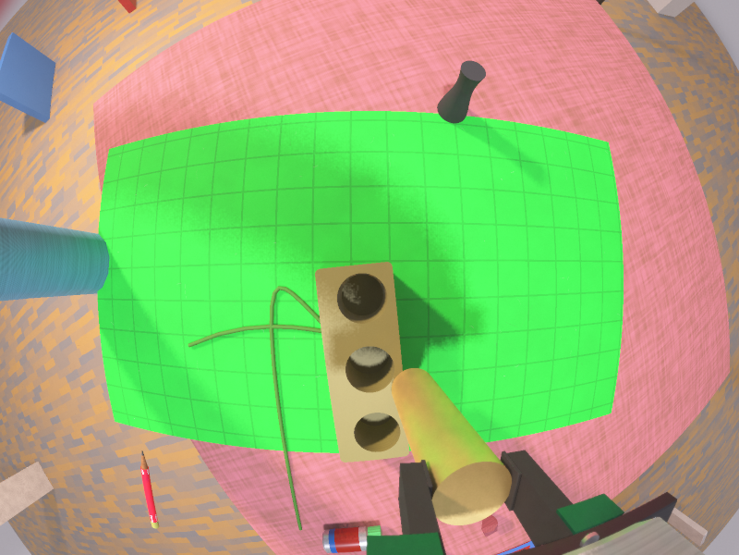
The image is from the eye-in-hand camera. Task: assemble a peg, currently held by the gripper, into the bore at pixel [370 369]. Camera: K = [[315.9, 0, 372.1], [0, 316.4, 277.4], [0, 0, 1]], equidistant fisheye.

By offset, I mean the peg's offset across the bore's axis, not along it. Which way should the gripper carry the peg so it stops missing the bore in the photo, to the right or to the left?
It should carry it to the left.
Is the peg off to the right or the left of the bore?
It's off to the right.
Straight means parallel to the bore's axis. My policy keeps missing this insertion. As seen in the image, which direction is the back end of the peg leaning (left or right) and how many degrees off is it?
Right, 2 degrees
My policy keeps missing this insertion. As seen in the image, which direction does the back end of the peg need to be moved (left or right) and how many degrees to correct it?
Left, 2 degrees
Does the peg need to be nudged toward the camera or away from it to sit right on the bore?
Toward it
